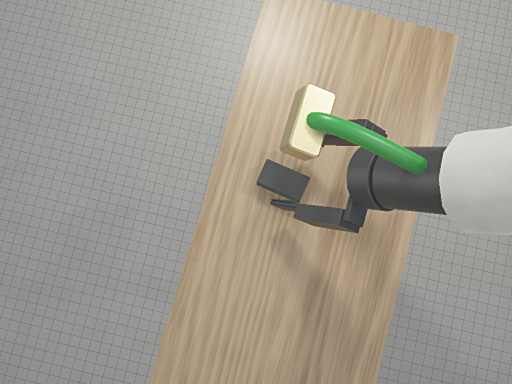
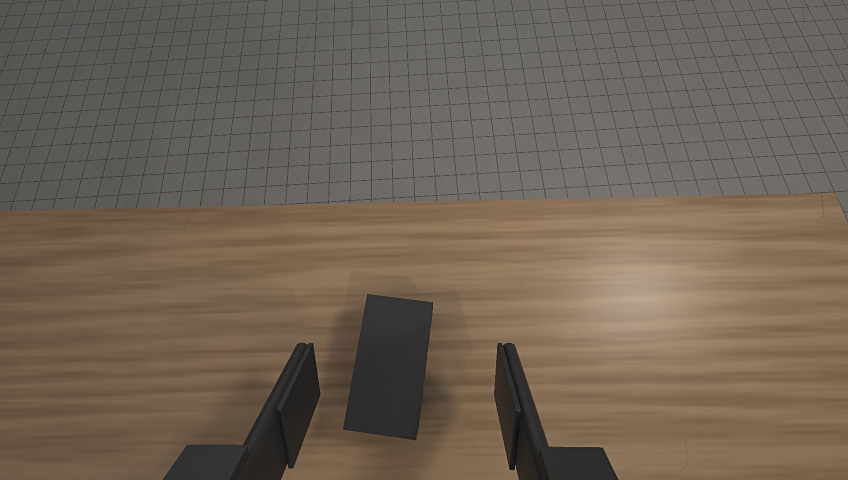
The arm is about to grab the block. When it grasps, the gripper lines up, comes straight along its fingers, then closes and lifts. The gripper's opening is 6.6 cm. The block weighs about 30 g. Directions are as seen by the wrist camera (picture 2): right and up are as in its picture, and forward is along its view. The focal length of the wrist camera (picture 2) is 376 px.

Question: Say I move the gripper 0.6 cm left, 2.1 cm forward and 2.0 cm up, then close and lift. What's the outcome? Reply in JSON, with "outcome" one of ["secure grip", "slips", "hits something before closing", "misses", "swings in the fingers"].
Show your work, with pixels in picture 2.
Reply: Open fingertips: (318, 306) and (472, 305)
Their height above the table: 1.9 cm
Way in: clear.
The fingers overlap it by 1.6 cm from their tips.
Width at the pads: 2.9 cm
Once gripped, the pads press on it head-on.
Weight: about 30 g
Center of mass: (392, 363)
The pads can hold that.
Answer: {"outcome": "secure grip"}

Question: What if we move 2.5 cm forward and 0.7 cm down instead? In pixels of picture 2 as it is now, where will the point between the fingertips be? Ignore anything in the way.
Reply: (409, 364)
